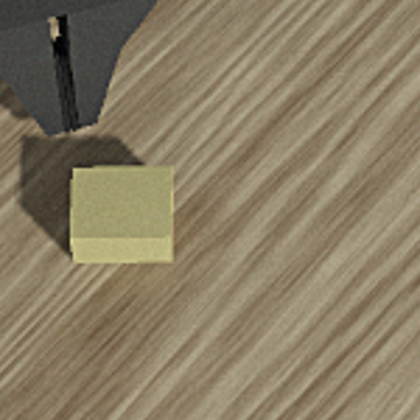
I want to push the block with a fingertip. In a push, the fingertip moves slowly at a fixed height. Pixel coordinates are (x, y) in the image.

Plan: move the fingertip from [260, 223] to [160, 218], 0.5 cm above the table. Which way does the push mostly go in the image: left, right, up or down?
left

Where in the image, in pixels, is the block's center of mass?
[122, 214]

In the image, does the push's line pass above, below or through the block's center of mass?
Through it

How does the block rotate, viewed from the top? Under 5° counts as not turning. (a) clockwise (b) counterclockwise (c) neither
c
